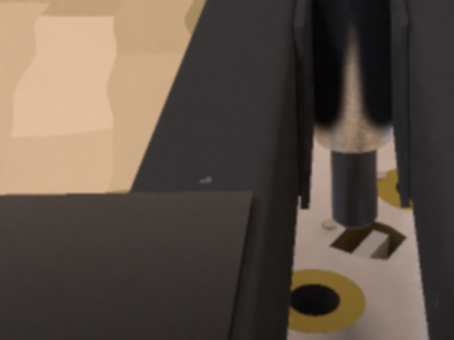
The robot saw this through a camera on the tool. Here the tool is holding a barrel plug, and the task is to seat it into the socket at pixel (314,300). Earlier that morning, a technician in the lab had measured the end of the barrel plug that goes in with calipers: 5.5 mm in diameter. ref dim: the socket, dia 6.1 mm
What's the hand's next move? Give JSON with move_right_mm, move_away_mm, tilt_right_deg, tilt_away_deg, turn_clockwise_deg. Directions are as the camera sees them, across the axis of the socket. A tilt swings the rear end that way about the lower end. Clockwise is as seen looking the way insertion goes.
{"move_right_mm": -4.4, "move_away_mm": -6.0, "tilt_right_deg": 3, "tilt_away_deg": -2, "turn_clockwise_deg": 0}
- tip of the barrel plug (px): (354, 221)
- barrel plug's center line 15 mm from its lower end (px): (352, 103)
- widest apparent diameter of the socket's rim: 53 px
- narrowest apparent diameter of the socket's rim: 33 px

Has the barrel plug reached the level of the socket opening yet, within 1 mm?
no
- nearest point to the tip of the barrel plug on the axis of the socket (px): (315, 248)
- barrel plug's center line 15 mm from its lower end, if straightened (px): (360, 105)
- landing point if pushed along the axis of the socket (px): (352, 270)
